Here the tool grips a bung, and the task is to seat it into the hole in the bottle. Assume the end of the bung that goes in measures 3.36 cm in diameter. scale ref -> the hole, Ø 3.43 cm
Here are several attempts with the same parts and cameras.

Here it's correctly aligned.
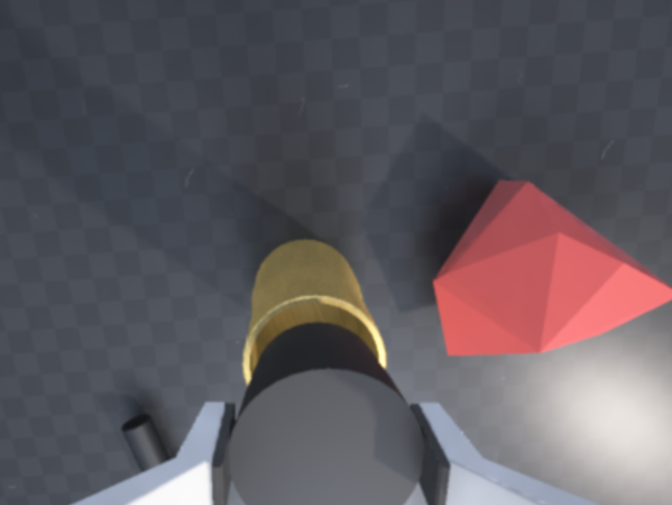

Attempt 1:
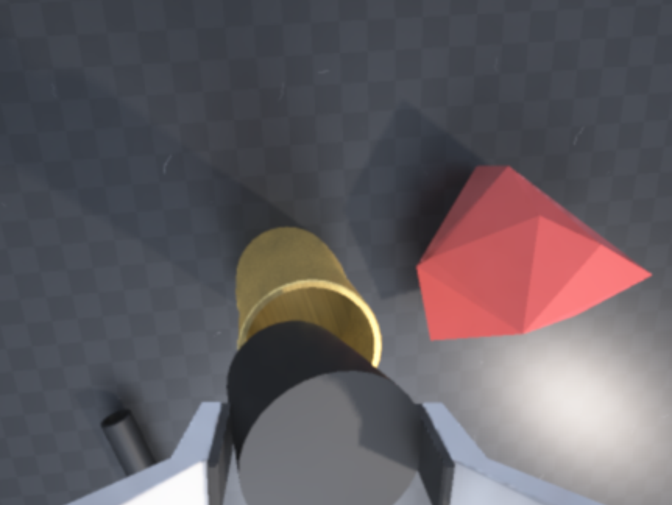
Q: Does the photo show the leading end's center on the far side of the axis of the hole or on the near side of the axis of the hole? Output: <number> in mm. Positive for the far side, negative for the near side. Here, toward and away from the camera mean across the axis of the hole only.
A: 1.7
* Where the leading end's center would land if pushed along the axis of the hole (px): (286, 363)
